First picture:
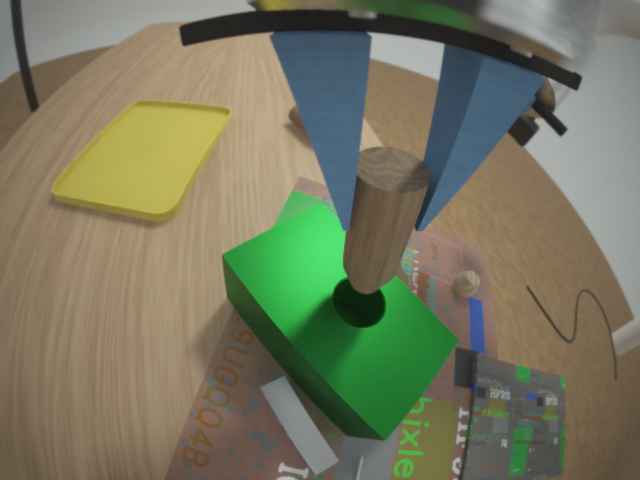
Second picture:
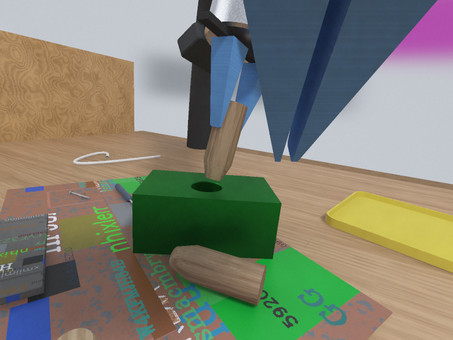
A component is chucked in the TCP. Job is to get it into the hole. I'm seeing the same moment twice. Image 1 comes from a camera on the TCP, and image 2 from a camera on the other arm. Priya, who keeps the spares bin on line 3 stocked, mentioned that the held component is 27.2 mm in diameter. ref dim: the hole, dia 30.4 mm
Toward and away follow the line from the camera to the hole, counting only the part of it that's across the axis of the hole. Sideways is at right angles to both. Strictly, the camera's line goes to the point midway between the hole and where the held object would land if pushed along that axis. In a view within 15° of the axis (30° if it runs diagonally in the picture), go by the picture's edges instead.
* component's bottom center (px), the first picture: (365, 280)
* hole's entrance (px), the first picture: (360, 300)
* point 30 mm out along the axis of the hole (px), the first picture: (383, 273)
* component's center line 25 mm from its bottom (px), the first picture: (372, 252)
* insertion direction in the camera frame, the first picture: [-0.24, 0.59, 0.77]
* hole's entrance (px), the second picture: (206, 186)
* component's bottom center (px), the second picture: (213, 178)
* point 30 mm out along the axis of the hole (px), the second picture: (208, 156)
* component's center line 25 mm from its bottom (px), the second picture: (220, 153)
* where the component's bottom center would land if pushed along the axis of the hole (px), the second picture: (212, 188)
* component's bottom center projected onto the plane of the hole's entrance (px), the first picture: (358, 288)
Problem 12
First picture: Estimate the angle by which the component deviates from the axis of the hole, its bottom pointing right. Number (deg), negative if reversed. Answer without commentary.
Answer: 12
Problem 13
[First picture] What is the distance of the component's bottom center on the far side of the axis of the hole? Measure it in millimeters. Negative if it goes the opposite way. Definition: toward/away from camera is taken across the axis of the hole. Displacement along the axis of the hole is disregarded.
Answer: 6
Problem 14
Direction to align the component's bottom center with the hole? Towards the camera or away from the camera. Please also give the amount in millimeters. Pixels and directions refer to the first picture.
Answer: 6 mm towards
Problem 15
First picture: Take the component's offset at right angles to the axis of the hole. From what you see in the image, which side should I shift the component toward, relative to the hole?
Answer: The right
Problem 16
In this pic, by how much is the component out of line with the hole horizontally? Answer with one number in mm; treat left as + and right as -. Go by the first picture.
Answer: +5 mm
